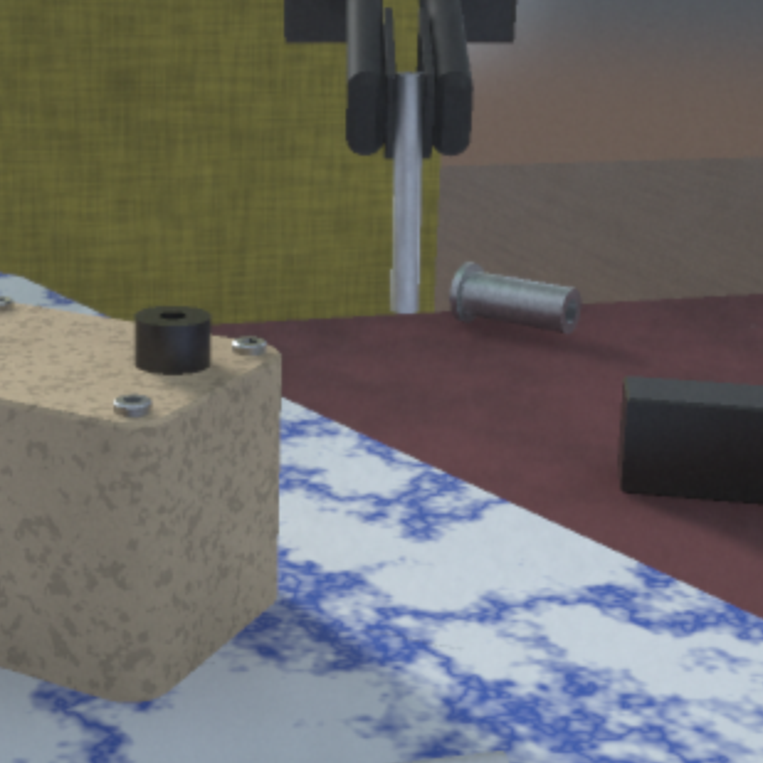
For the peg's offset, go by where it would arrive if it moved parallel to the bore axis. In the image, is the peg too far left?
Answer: No
